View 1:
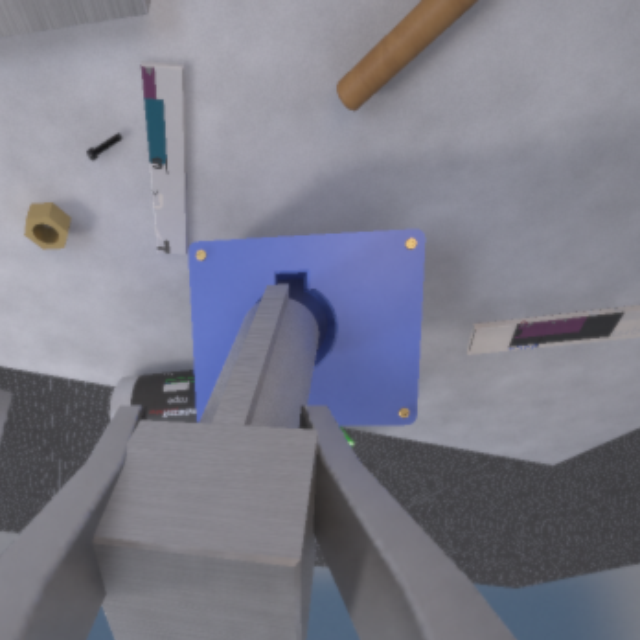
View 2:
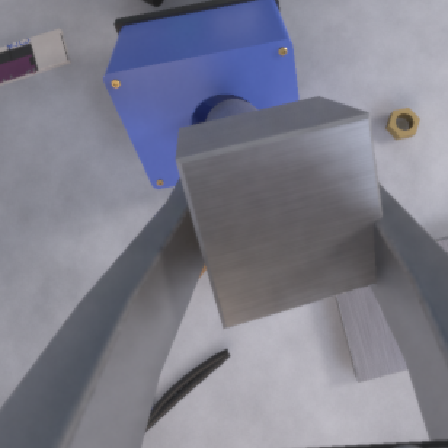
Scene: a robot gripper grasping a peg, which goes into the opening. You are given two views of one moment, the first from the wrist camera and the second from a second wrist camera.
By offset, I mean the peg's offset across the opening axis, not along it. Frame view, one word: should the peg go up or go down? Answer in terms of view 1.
up
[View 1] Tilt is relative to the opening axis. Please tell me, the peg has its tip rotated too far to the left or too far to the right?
Too far to the right.
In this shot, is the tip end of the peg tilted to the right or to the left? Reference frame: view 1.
It's tilted to the right.
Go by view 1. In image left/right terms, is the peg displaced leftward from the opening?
Yes
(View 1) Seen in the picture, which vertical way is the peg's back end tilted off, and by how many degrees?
Down, 24°
